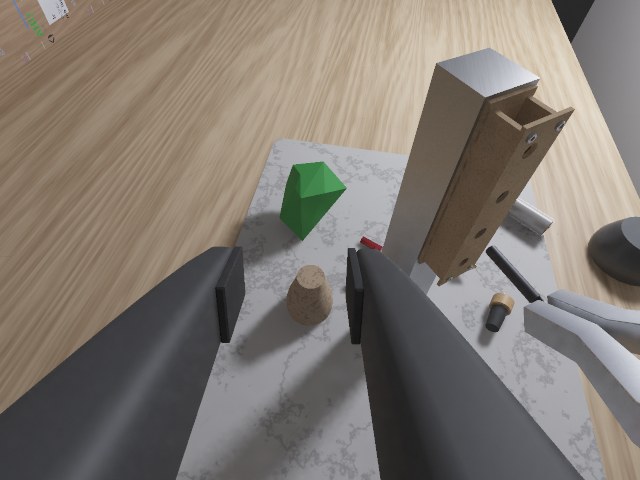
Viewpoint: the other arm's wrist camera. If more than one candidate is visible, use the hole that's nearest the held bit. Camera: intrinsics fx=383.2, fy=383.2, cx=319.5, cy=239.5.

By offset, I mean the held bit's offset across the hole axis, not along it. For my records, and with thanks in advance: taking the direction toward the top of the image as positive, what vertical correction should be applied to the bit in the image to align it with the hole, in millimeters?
+2.3 mm
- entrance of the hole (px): (480, 233)
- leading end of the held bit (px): (489, 248)
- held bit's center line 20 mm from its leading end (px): (516, 278)
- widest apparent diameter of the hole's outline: 16 px
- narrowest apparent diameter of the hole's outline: 4 px
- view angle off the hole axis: 73 deg
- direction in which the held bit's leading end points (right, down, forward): [-0.42, -0.73, 0.54]
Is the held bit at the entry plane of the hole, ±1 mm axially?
no
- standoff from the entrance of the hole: 0.0088 m
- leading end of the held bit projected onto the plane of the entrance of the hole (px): (477, 236)
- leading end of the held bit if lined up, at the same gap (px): (492, 245)
